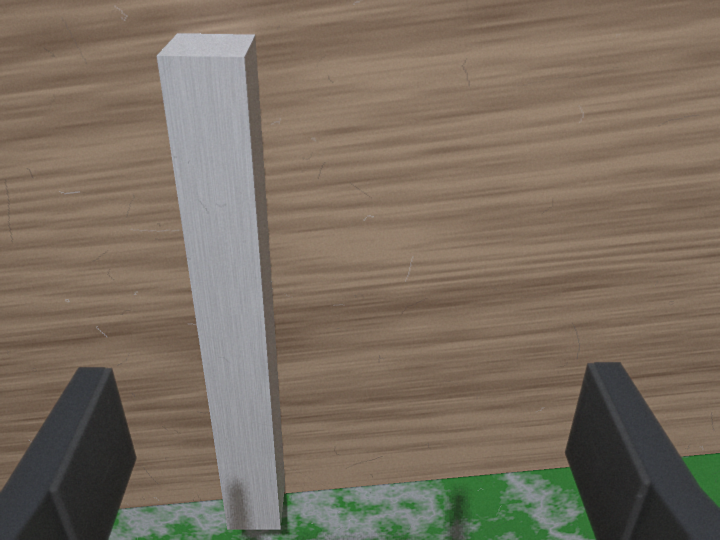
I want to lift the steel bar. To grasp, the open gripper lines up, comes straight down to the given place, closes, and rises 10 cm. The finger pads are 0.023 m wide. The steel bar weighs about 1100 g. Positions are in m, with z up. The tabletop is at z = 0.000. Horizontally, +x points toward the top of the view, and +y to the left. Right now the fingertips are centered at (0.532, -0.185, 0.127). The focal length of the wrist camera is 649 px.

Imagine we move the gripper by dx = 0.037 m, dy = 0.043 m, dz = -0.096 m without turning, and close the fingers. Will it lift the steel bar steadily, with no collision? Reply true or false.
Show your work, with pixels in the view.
Open fingertips: (42, 67) and (344, 66)
Their height above the table: 0.031 m
Way in: clear.
Between the pads: nothing. They close 0.004 m short of it.
Answer: false

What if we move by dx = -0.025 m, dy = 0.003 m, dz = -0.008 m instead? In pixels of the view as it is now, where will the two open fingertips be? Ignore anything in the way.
(146, 471) and (531, 466)
